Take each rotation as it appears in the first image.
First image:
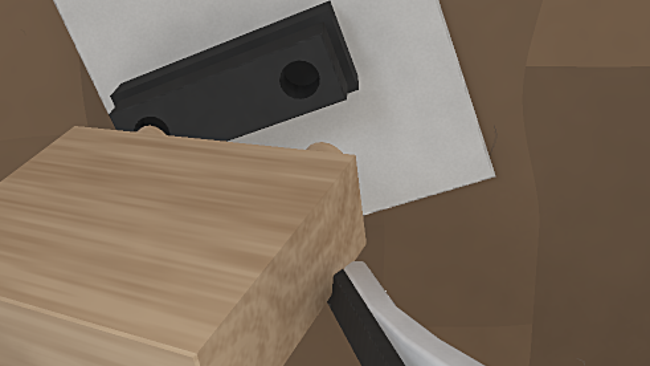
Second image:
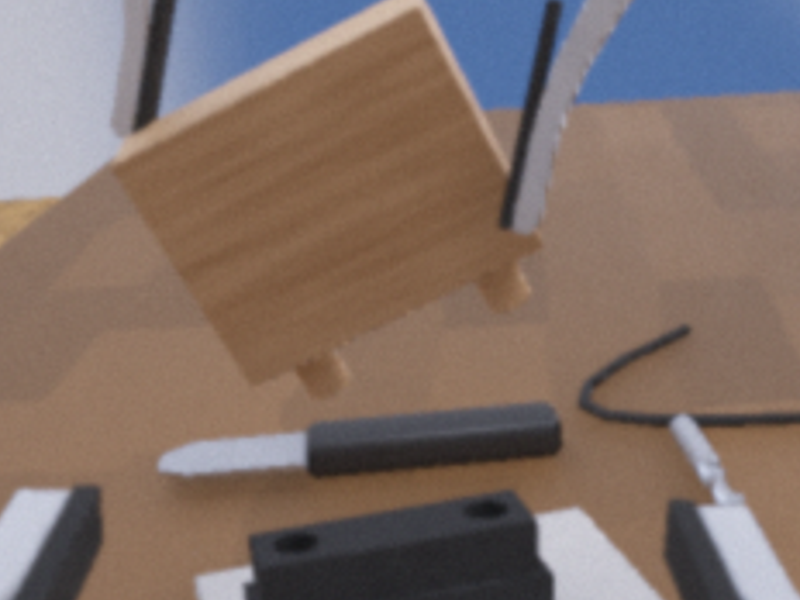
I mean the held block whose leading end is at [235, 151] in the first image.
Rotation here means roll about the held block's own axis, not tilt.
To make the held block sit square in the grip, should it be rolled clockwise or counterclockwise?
clockwise
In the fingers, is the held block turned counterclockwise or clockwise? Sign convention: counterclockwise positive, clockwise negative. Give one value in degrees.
19
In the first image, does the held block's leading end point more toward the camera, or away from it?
away
